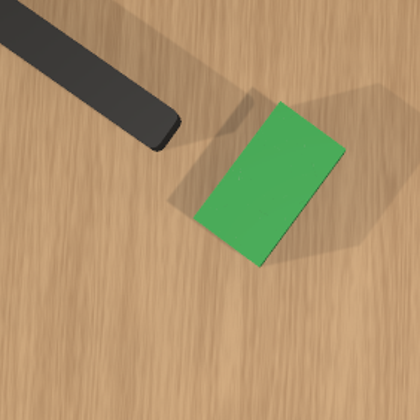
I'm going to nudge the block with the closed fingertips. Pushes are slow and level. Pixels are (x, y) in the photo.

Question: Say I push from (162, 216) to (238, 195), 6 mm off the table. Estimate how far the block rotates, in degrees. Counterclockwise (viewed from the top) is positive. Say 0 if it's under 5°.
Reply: 18
